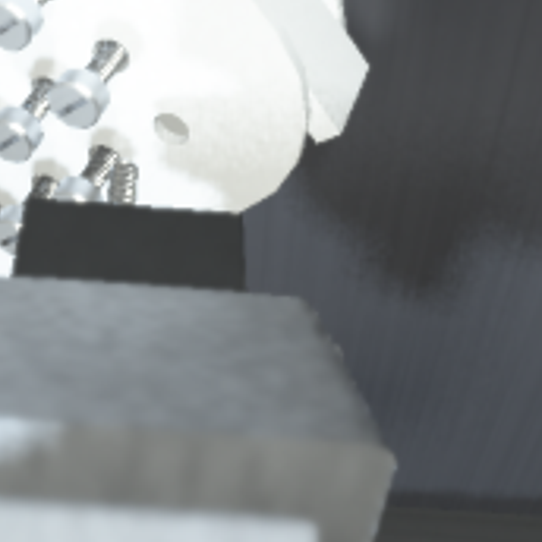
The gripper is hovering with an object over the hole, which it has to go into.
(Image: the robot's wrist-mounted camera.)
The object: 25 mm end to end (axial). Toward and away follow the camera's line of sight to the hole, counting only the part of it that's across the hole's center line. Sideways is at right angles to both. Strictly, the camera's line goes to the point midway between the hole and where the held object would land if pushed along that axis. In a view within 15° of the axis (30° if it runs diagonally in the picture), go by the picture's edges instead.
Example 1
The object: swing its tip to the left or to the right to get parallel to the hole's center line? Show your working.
Tip at [124, 168]
10 mm back along its center line: [118, 241]
If it were straight, that would be at [83, 232]
The difference has a component of 34.2 px to the right
At about 10.53 px/mm, that's 34.2 / 10.53 = 3.2 mm
Its tail end leans asin(3.2 / 10) = 19° that way, so its tip points to the left
Final answer: Right

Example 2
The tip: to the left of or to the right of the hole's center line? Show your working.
Tip at [124, 168], hole at [170, 129]
Gap along the axis ≈ 8.5 mm
Pushed straight in, it lands at [154, 121]
Its miss has a component of 17.9 px to the left
Scale that way ≈ 9.38 px/mm
Offset = 17.9 / 9.38 = 1.9 mm
Final answer: Left
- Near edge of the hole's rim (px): [178, 116]
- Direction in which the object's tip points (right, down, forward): [0.05, -0.85, 0.53]
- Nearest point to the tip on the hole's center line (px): [141, 177]
